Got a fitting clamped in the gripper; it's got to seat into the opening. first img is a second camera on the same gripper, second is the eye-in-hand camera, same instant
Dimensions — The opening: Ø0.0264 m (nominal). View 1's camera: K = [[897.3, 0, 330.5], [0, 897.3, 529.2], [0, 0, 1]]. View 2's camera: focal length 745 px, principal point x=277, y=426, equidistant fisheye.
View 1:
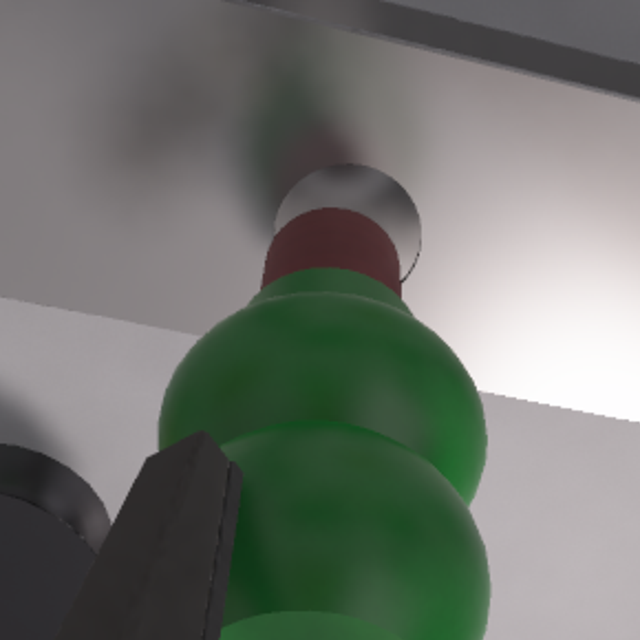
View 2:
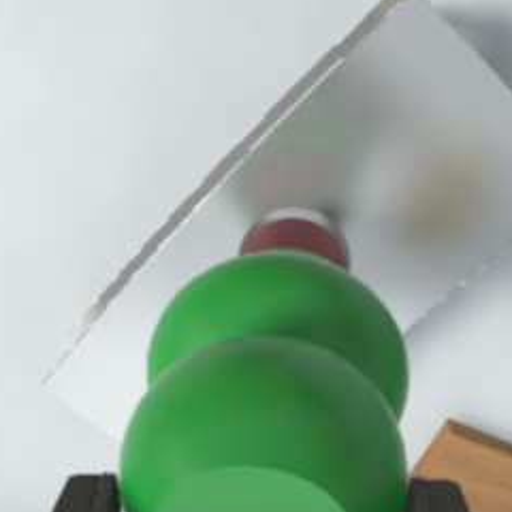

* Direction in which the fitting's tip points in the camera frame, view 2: [0.07, -0.57, 0.82]
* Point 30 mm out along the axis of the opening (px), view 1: x=347, y=320
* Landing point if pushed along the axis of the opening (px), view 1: x=333, y=247
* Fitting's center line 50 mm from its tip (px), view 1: x=321, y=454
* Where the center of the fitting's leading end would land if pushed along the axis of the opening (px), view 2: x=294, y=249
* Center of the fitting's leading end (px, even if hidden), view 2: x=293, y=265
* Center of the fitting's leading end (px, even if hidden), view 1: x=332, y=269
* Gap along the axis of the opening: 9 mm
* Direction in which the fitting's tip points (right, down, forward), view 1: [0.03, -0.69, 0.72]
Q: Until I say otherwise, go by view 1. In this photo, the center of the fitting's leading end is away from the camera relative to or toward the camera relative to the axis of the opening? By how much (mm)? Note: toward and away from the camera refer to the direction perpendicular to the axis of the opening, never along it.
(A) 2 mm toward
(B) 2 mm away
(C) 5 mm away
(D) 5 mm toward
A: B
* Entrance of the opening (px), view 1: x=347, y=239
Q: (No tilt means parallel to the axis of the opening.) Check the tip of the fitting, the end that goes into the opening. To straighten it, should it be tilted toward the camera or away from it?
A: Away from it
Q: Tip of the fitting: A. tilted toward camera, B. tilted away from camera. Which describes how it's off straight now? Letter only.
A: A
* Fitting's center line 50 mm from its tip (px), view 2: x=276, y=383
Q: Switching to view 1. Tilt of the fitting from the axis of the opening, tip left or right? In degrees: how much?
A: Right, 1°
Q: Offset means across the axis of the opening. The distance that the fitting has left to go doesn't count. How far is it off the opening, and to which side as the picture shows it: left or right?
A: 3 mm to the left
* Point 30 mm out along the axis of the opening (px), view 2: x=291, y=323
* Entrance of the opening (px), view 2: x=294, y=261
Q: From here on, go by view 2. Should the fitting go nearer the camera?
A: No
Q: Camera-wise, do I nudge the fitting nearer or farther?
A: farther
